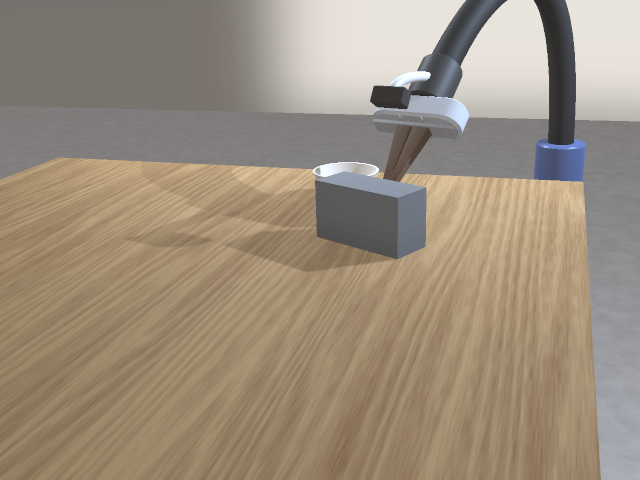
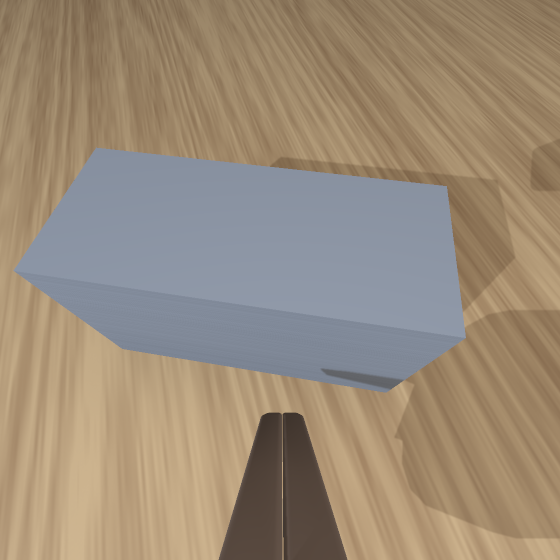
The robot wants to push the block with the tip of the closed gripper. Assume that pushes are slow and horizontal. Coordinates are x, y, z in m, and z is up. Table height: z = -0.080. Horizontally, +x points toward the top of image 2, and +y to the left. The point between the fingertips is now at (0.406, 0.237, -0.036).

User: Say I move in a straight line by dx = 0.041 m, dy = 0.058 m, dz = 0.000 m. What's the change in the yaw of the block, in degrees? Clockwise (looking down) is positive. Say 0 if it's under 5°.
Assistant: 7

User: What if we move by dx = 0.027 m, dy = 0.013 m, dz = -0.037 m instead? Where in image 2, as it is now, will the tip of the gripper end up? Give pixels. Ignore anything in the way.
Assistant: (254, 367)
